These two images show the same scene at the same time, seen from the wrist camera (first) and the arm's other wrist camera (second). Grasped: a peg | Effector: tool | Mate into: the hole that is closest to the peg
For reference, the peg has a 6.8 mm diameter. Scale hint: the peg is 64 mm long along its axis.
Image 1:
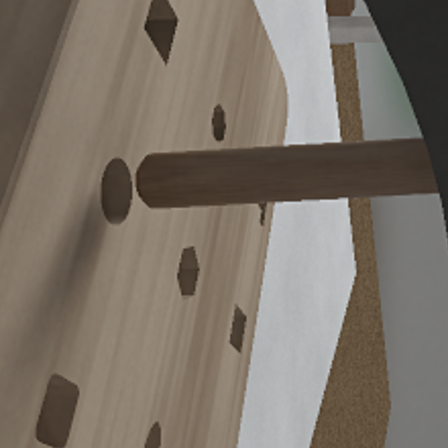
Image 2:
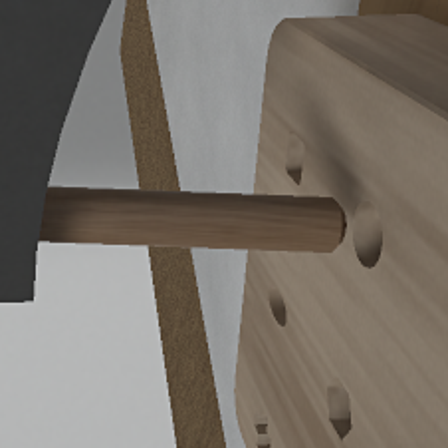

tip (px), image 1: (145, 181)
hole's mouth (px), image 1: (117, 191)
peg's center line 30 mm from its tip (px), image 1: (389, 167)
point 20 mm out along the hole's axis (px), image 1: (279, 189)
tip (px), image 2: (337, 225)
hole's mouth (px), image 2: (366, 234)
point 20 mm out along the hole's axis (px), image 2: (203, 238)
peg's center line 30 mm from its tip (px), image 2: (92, 215)
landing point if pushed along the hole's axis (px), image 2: (370, 224)
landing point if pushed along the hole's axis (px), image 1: (112, 181)

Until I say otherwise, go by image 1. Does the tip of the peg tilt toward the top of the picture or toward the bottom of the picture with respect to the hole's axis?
down

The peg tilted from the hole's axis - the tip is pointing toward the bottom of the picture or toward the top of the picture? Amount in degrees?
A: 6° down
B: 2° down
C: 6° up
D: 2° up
B

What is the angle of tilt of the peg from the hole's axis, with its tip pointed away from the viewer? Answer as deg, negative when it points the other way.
4

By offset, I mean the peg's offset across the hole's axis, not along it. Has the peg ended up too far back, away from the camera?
No

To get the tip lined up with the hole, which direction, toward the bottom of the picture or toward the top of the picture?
down

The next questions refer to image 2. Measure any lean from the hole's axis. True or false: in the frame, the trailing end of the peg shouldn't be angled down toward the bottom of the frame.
False

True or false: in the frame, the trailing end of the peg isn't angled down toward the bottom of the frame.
True

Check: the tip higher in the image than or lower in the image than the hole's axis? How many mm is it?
higher, 1.2 mm
